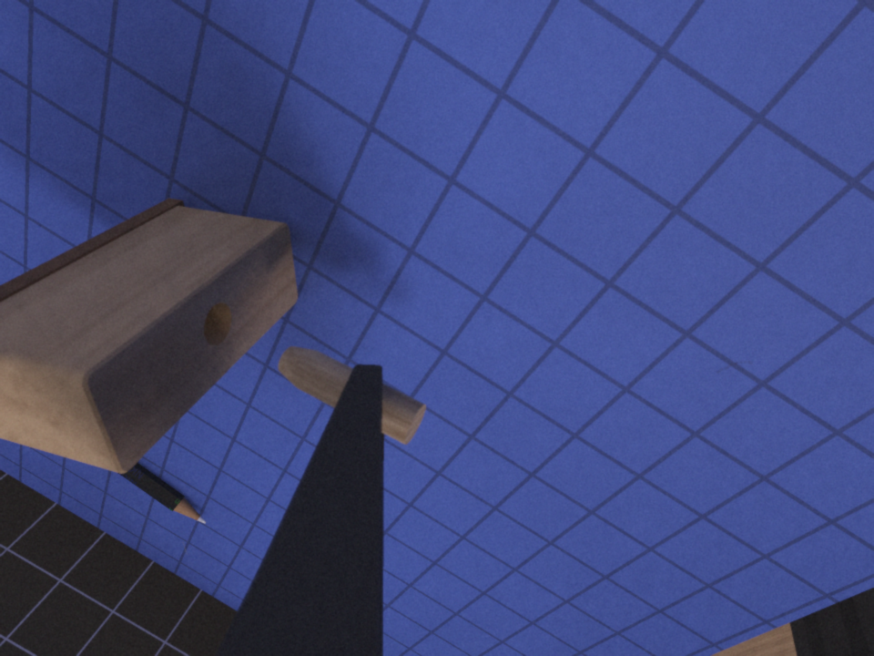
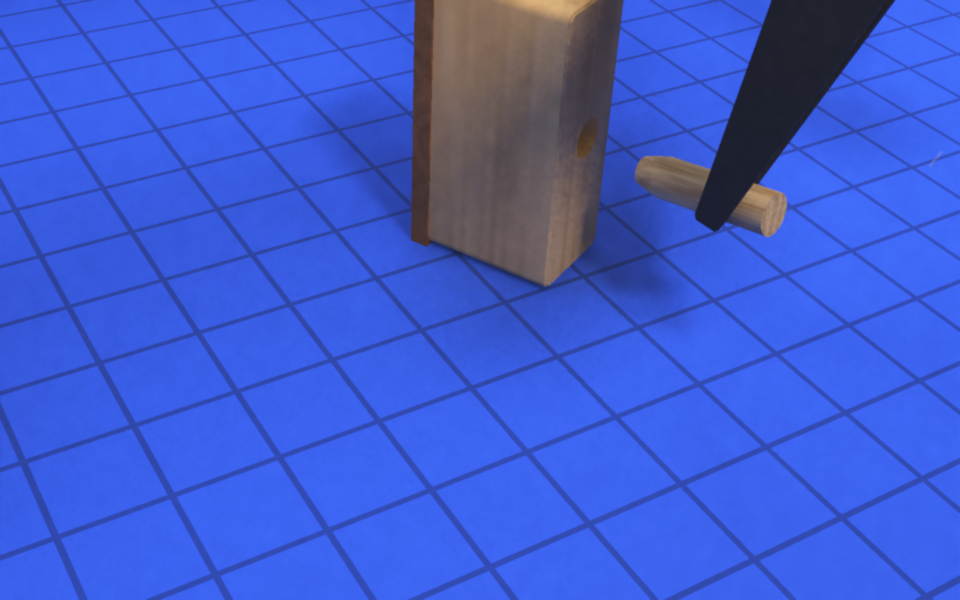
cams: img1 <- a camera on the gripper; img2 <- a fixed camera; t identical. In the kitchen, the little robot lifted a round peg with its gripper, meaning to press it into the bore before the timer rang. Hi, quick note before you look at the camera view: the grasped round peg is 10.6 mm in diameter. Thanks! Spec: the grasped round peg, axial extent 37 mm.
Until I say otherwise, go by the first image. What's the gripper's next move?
Swing the round peg's back end 13 degrees up in the image, pivoting on its tip. Shift the round peg 5 mm up in the image and 4 mm toward the camera. Then push it straight in.
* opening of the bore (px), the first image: (218, 324)
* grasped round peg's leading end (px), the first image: (286, 358)
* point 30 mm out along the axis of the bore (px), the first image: (325, 346)
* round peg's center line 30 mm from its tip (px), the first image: (389, 411)
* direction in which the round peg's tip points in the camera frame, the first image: [-0.89, -0.41, 0.22]
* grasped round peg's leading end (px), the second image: (643, 170)
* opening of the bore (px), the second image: (587, 138)
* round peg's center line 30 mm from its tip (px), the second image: (747, 205)
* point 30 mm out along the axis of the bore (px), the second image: (694, 175)
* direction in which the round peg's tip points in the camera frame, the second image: [-0.72, -0.33, 0.60]
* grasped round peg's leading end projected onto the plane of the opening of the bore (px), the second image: (576, 146)
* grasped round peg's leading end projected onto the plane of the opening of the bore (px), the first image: (221, 344)
